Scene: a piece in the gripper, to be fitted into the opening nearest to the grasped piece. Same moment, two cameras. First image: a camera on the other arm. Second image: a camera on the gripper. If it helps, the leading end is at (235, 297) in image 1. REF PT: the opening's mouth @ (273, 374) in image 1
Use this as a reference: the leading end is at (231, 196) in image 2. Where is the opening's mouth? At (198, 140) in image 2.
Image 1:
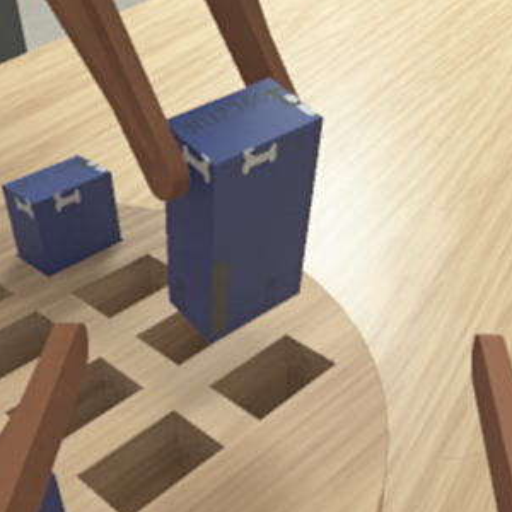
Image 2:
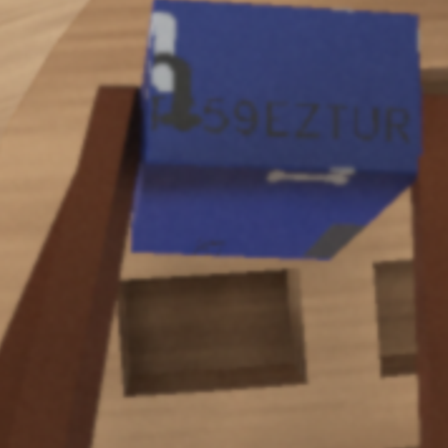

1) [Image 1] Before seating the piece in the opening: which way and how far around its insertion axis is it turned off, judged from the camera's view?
clockwise 5.9°
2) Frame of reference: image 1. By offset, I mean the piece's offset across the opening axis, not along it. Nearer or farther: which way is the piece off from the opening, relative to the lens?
Farther
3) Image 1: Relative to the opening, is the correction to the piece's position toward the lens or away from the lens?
Toward the lens
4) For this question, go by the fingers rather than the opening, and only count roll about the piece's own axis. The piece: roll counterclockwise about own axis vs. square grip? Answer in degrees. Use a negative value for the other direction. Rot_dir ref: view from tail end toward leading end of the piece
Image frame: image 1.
+1.5
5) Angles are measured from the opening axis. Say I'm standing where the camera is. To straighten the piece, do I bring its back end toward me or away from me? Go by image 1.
Away
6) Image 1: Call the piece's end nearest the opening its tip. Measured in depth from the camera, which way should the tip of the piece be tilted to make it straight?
Toward the camera
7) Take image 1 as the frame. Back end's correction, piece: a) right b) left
b
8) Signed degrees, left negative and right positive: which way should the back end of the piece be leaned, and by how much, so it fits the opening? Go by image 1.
-4.4°
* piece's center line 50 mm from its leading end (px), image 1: (242, 147)
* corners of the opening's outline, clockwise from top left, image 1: (208, 386), (286, 333), (337, 363), (260, 421)
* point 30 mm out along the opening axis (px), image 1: (272, 288)
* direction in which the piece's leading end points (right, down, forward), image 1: [-0.09, 0.67, 0.74]
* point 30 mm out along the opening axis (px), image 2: (201, 130)
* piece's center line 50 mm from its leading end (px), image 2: (277, 104)
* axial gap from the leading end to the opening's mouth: 24.3 mm
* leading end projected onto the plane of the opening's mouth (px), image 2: (226, 197)
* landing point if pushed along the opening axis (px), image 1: (239, 366)
